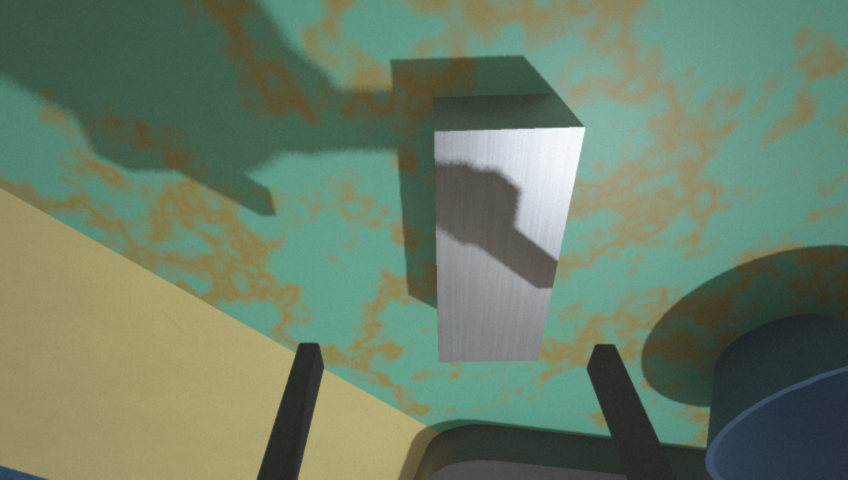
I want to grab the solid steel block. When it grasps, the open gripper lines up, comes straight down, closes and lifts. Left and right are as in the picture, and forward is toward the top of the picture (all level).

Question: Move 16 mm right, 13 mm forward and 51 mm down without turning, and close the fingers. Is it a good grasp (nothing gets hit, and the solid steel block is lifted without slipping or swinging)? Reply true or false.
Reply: true
